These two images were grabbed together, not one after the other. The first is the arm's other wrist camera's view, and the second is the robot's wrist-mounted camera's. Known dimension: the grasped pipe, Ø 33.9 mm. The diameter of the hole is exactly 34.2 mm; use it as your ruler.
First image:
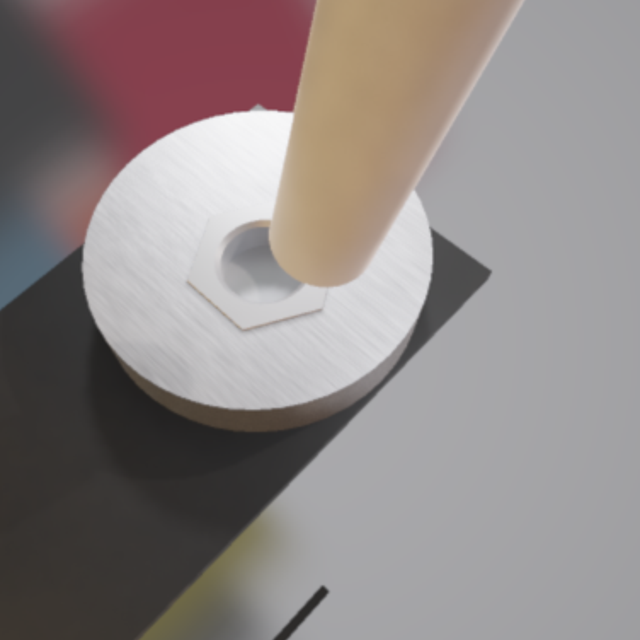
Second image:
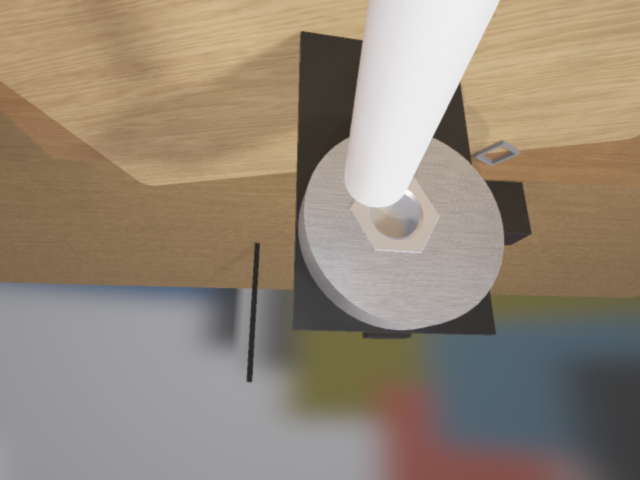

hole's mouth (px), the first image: (263, 260)
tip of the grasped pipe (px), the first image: (323, 237)
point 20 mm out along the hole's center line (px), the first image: (261, 230)
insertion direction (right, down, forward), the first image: [0.06, 0.43, 0.90]
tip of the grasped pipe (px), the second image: (376, 178)
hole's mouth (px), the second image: (395, 212)
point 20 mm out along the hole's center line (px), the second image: (408, 199)
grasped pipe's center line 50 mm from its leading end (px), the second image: (393, 120)
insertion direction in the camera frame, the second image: [-0.17, 0.32, 0.93]
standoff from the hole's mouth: 43.4 mm
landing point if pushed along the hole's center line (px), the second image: (353, 209)
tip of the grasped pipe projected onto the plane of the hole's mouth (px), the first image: (318, 303)

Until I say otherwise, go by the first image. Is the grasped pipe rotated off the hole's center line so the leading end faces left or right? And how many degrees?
left, 7.5 degrees

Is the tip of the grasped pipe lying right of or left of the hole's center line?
right

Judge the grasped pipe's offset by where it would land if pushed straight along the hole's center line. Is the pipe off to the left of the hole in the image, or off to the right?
It's off to the right.

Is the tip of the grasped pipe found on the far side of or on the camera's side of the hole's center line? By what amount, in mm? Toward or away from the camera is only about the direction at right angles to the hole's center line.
camera's side, 19.1 mm

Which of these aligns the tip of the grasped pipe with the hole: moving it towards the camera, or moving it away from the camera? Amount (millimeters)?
away, 19.1 mm

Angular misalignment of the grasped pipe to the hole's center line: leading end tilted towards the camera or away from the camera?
away
